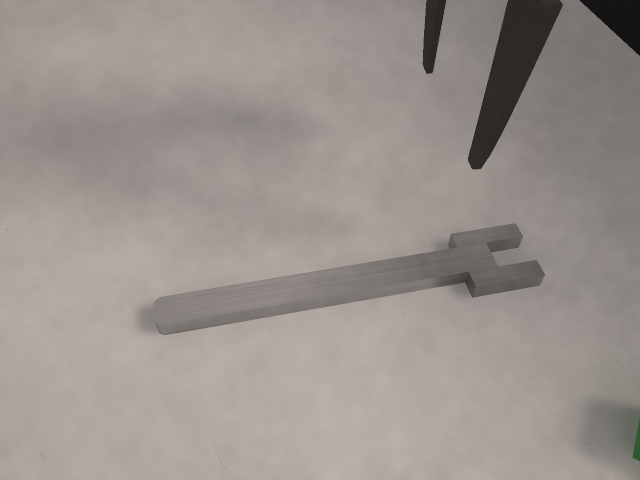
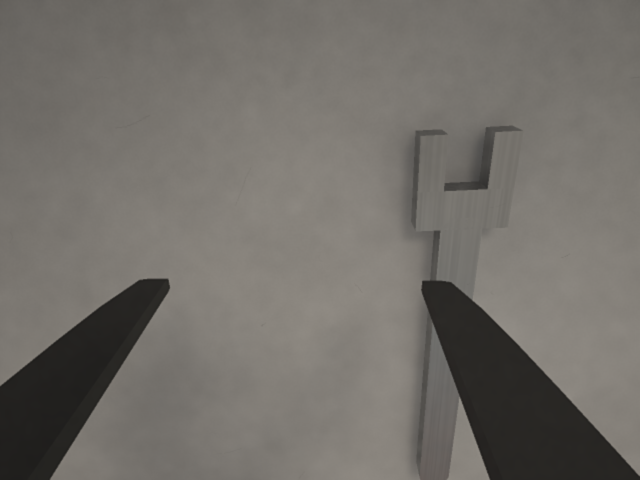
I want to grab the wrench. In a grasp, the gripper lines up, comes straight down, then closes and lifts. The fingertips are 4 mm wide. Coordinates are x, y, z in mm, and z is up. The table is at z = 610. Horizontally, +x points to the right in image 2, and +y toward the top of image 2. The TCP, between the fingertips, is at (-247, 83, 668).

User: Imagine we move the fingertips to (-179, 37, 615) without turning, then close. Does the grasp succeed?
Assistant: Yes.

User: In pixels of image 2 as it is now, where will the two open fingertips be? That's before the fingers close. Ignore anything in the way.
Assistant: (367, 308) and (532, 310)

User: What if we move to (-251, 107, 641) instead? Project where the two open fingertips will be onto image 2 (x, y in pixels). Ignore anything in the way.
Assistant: (173, 181) and (400, 182)

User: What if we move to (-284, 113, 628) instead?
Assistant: (91, 153) and (303, 153)

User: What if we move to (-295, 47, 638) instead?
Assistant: (94, 318) and (279, 319)

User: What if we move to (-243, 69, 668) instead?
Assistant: (186, 322) and (426, 324)

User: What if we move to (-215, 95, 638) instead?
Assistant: (281, 211) and (499, 212)
